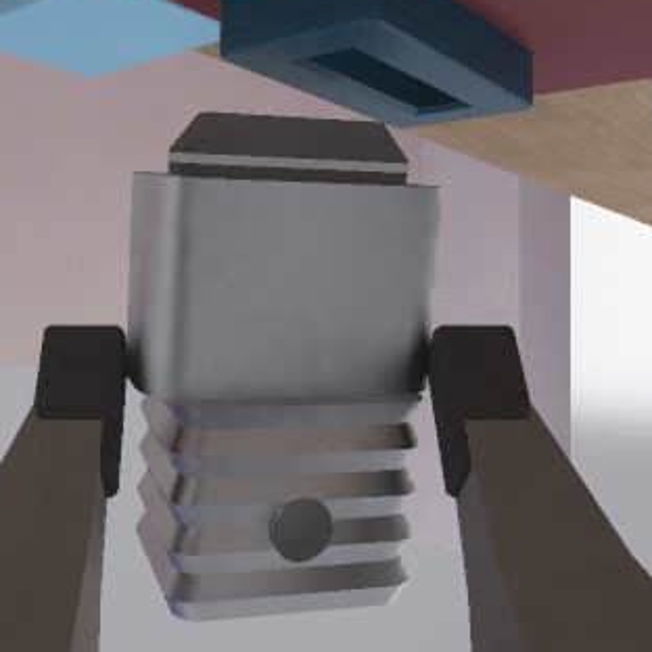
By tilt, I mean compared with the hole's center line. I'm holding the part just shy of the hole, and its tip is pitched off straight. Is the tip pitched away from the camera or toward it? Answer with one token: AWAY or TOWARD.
TOWARD

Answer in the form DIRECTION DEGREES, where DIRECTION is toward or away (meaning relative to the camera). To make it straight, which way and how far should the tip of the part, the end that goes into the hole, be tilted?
away 12

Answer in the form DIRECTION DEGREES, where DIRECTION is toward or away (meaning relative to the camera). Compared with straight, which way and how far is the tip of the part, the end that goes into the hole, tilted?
toward 12

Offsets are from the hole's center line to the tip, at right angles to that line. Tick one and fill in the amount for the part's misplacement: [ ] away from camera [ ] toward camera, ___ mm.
Toward camera, 3 mm

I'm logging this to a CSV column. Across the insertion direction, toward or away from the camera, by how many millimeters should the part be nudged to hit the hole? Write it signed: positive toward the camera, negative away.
-3

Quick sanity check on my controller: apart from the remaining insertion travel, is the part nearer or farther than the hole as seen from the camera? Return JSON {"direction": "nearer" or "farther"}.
{"direction": "nearer"}

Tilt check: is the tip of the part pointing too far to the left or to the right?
right

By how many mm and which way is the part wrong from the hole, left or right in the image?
11 mm left

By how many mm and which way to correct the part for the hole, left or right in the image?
11 mm right

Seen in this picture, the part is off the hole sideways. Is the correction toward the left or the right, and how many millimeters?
Toward the right, 11 mm
